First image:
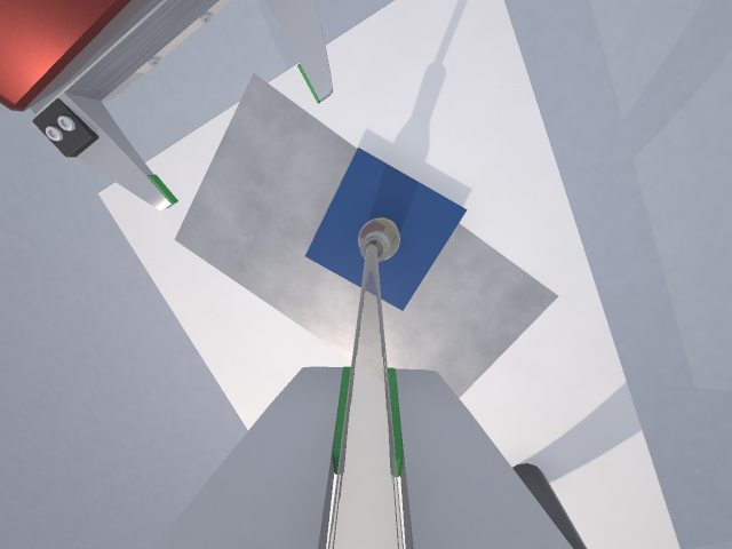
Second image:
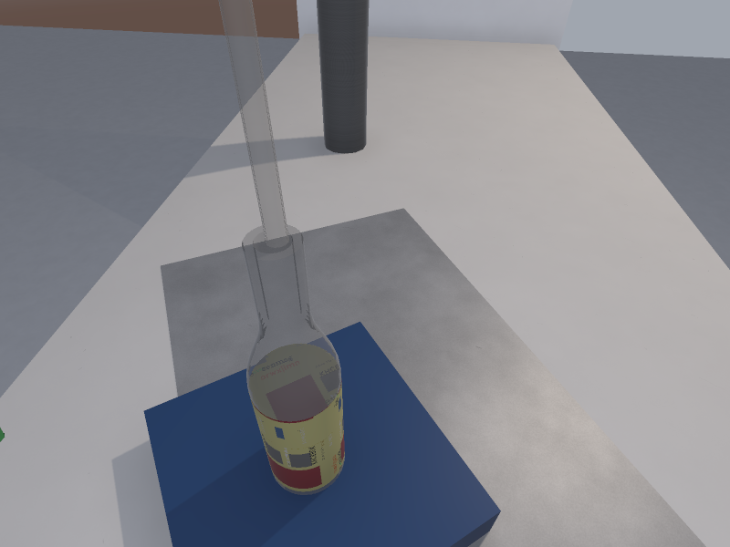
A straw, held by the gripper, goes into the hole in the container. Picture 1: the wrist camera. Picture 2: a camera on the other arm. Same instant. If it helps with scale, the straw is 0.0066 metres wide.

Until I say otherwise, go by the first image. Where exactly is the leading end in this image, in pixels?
(371, 249)
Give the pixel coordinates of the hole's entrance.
(374, 249)
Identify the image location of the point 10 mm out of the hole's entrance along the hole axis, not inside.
(373, 251)
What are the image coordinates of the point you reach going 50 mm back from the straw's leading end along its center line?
(371, 269)
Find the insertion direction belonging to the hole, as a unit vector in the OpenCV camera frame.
[0.10, -0.23, 0.97]
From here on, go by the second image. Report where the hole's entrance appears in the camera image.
(272, 240)
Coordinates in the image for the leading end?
(277, 241)
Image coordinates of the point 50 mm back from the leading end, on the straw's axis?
(243, 48)
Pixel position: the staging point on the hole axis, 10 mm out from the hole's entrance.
(268, 211)
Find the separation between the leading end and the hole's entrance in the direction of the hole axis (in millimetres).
0.4 mm
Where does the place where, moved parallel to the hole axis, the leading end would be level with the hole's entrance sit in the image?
(277, 242)
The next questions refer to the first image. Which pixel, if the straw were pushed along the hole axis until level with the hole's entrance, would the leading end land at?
(371, 249)
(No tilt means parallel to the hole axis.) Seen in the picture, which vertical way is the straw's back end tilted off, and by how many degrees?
Down, 3°
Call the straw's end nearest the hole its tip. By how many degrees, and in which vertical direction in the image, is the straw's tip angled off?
3° up
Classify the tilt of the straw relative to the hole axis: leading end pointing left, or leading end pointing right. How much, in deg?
left, 4°
